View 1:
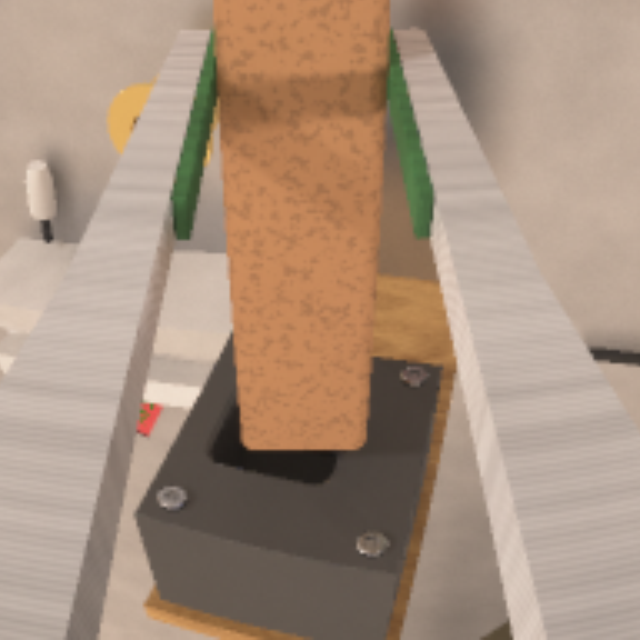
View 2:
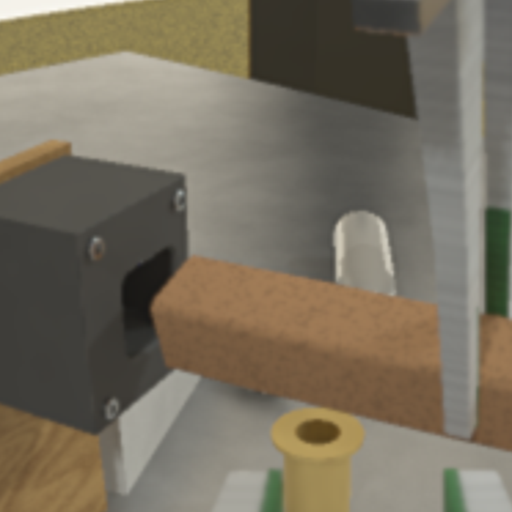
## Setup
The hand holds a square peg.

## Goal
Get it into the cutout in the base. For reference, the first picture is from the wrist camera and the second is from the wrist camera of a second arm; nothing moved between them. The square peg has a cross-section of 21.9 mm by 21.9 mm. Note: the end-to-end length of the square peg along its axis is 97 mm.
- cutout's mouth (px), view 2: (151, 303)
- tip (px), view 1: (303, 405)
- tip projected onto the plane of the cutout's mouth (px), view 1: (304, 442)
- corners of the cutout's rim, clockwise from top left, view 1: (244, 374), (356, 396), (328, 485), (204, 456)
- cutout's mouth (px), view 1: (283, 427)
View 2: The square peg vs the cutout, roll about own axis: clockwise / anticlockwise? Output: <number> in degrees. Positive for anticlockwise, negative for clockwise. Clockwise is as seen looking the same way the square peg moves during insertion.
16
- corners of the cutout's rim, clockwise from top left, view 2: (122, 278), (174, 244), (178, 326), (129, 364)
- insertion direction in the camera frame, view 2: [-0.93, -0.17, 0.33]
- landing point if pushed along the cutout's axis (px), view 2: (140, 301)
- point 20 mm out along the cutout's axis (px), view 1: (281, 365)
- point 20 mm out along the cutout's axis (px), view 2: (218, 319)
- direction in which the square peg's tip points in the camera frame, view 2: [-0.93, -0.17, 0.33]
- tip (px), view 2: (181, 311)
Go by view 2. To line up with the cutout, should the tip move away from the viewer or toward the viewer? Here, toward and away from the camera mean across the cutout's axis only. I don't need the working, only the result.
away
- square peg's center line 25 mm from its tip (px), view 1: (303, 318)
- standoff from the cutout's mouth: 12 mm
